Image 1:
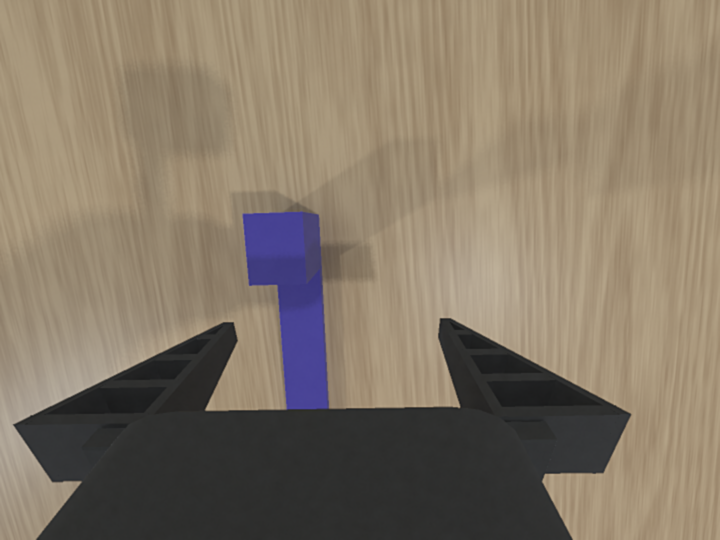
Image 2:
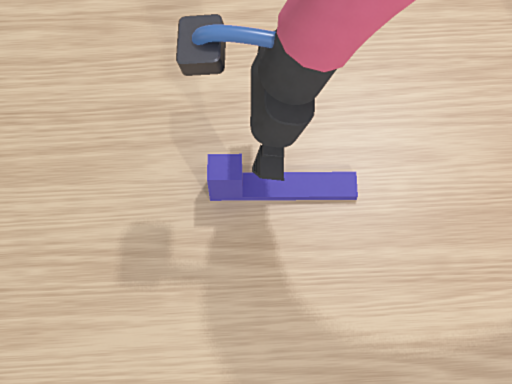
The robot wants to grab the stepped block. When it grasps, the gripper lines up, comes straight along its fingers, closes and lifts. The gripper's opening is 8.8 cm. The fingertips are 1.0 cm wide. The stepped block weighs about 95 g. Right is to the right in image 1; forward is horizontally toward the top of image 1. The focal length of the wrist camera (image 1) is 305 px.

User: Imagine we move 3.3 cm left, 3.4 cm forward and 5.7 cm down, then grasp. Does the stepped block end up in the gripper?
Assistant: Yes

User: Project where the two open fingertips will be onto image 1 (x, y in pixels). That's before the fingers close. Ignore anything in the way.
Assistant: [215, 243] and [361, 240]

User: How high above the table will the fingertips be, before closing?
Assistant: 3.0 cm
